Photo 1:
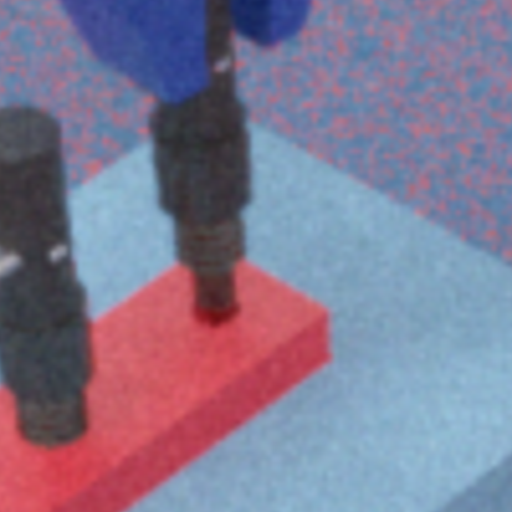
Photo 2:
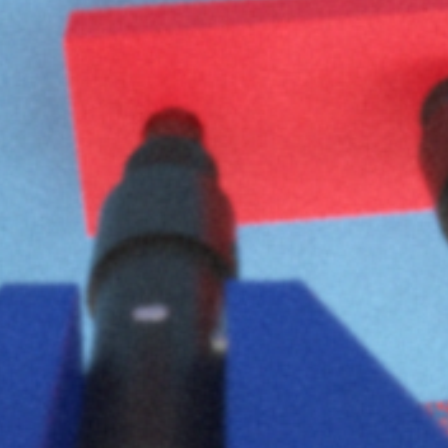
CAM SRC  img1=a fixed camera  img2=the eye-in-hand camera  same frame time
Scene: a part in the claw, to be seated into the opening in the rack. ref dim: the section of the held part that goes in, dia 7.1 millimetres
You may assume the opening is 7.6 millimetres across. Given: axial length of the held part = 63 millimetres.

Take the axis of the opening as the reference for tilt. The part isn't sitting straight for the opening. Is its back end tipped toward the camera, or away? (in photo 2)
Away
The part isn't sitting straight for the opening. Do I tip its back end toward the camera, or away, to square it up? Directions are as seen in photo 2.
Toward
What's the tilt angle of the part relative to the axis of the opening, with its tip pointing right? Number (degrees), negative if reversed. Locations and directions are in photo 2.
1.1
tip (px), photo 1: (215,297)
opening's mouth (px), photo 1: (215,309)
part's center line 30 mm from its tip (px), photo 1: (200,135)
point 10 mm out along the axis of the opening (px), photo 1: (211,259)
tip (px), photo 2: (173,145)
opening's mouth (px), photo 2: (173,137)
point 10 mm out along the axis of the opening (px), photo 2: (172,173)
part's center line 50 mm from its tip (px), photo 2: (154,407)
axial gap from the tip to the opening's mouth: 2.6 mm
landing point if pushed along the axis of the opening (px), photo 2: (173,136)
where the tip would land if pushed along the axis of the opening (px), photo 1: (216,309)
